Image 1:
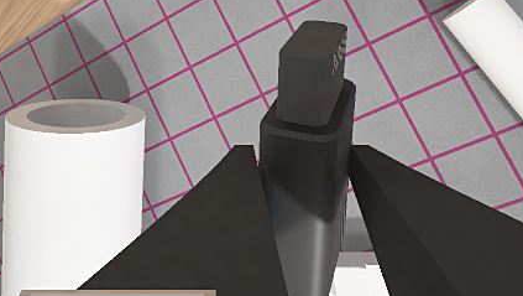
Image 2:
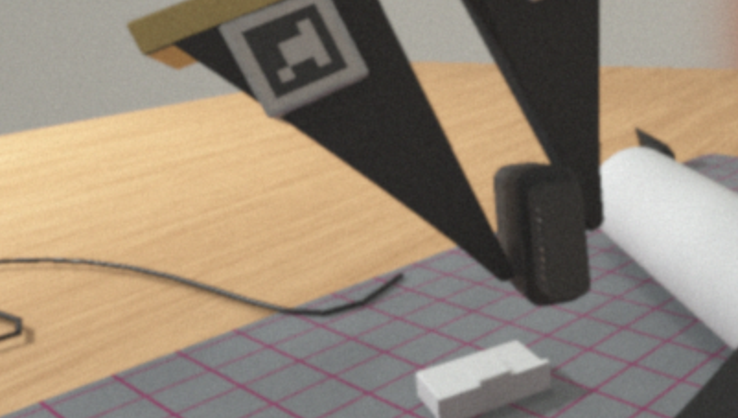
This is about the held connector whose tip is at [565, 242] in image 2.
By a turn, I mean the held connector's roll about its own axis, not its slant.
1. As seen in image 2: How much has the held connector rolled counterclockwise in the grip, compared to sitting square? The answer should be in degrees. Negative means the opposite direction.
-22
